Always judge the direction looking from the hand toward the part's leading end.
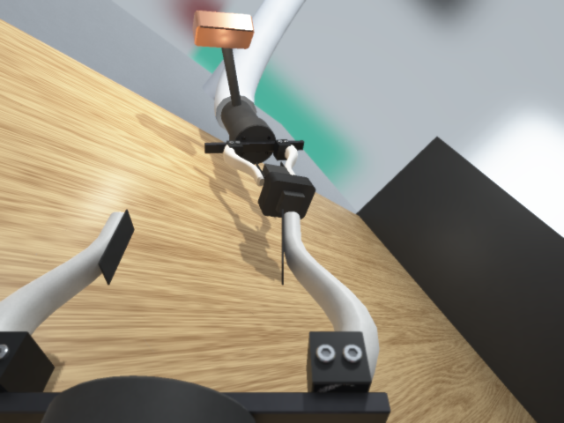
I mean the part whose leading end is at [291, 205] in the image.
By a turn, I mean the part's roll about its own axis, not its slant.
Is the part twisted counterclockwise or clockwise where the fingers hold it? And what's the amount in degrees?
12° counterclockwise
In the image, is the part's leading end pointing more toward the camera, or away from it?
Toward
